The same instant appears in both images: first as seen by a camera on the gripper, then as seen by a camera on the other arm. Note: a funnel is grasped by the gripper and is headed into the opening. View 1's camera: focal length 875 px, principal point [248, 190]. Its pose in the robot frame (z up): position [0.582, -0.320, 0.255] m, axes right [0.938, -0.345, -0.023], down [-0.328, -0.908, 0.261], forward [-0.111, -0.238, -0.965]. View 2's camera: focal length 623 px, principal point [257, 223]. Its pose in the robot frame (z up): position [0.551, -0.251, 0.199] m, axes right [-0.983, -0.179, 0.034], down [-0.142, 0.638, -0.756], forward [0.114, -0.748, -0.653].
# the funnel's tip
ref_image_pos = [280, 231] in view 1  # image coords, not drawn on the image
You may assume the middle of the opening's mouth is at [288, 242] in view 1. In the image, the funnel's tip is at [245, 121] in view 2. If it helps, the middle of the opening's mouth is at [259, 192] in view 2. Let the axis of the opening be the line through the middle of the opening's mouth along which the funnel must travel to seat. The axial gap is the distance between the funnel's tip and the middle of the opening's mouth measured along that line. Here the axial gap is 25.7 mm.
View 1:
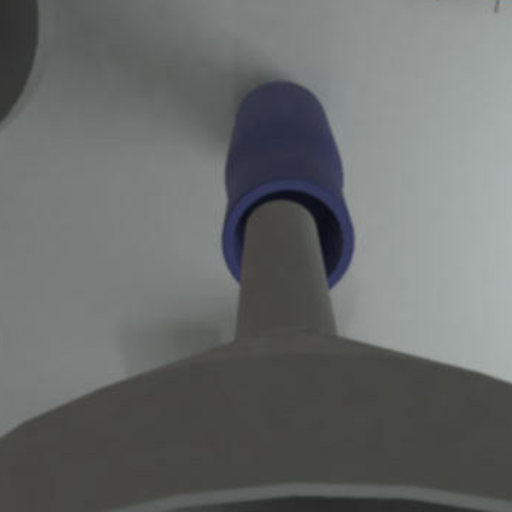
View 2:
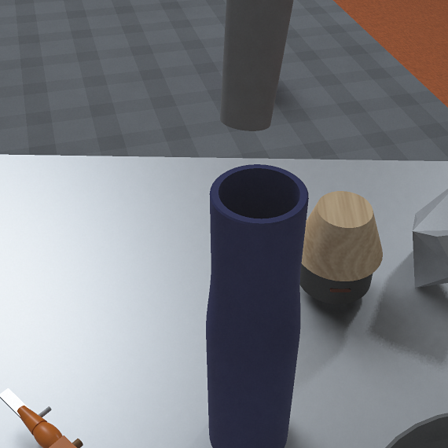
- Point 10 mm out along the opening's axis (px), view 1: [289, 262]
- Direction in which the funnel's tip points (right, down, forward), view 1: [0.01, -0.45, 0.89]
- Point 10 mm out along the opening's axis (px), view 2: [260, 157]
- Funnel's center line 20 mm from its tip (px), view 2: [257, 19]
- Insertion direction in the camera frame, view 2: [-0.03, 0.76, 0.65]
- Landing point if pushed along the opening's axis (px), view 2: [242, 218]
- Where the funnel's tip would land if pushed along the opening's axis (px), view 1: [278, 186]

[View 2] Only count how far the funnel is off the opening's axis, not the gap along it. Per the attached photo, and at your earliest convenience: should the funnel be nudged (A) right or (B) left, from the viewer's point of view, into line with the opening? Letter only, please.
A

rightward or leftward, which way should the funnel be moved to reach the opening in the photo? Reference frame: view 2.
rightward

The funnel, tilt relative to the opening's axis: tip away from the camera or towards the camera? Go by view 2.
Towards

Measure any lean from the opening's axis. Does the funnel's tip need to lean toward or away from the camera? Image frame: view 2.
It needs to lean away from the camera.

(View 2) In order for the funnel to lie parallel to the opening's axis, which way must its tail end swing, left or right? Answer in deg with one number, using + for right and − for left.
-5

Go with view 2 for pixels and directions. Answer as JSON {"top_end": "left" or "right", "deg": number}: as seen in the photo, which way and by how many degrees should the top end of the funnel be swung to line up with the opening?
{"top_end": "left", "deg": 5}

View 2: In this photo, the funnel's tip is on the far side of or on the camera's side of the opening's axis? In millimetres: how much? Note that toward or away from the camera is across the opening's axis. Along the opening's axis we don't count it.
Camera's side, 9.9 mm

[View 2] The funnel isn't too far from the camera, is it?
No, it isn't.
